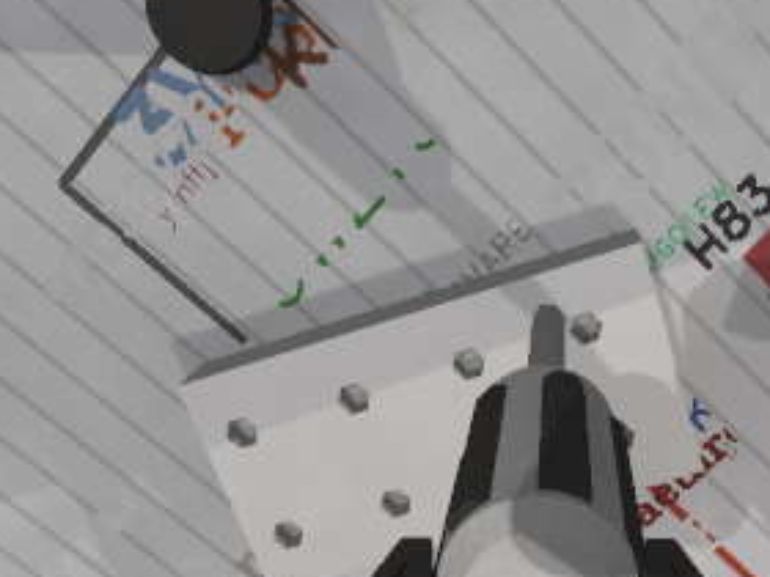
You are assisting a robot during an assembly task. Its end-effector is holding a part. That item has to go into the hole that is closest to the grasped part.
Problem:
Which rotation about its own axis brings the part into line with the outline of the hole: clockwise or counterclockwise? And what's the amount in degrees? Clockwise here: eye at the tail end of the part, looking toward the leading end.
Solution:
11 degrees counterclockwise
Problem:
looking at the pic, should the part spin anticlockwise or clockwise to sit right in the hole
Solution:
anticlockwise
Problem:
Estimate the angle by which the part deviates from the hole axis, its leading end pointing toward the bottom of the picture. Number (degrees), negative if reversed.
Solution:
0
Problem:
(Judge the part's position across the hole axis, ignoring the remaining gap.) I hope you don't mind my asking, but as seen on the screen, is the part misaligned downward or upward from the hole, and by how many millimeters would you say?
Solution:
Upward, 3.4 mm
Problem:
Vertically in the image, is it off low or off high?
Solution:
High
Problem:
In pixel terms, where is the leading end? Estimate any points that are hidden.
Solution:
(548, 318)
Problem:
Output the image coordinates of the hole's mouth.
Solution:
(585, 328)
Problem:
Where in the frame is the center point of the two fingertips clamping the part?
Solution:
(538, 558)
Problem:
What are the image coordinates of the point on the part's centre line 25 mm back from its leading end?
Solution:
(547, 344)
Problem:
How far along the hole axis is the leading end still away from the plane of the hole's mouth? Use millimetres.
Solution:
Unclear from nearly end-on: about 0 to 27 mm. A look from the side would settle it.
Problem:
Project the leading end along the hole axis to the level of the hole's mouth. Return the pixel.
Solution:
(548, 313)
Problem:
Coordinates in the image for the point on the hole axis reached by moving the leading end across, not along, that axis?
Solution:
(586, 333)
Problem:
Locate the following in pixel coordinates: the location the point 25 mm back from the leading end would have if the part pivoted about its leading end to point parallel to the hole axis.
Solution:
(547, 344)
